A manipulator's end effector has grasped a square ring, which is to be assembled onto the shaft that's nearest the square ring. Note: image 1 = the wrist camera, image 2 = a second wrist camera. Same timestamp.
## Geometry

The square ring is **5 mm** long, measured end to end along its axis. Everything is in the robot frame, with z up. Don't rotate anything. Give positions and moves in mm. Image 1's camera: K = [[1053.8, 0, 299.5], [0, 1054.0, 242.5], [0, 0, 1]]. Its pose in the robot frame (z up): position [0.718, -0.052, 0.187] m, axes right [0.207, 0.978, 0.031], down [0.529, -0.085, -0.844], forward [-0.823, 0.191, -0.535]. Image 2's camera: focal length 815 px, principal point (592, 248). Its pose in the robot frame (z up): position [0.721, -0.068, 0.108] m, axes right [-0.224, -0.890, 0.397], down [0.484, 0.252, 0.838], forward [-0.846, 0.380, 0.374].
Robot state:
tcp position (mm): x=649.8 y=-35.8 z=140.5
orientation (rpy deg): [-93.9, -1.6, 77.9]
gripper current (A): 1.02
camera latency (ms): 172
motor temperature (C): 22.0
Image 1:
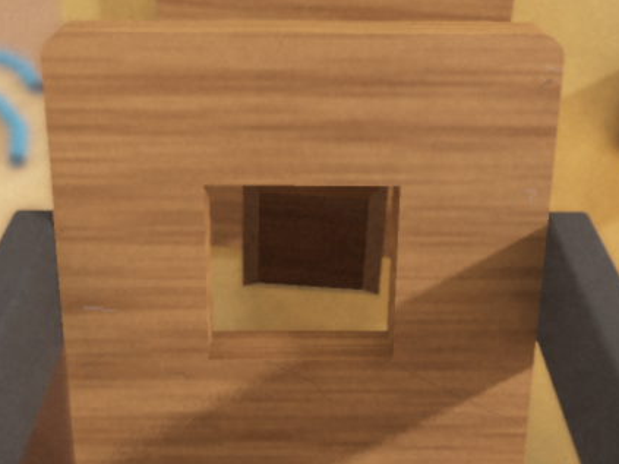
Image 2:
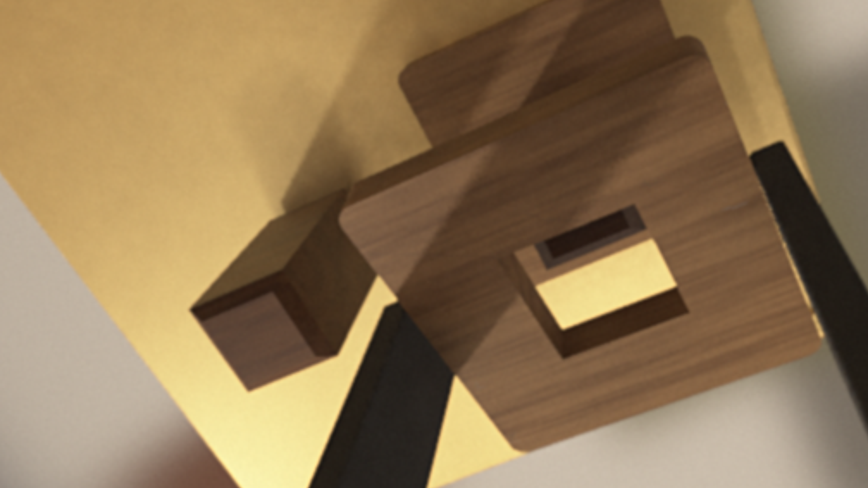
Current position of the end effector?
x=649.8 y=-35.8 z=140.5
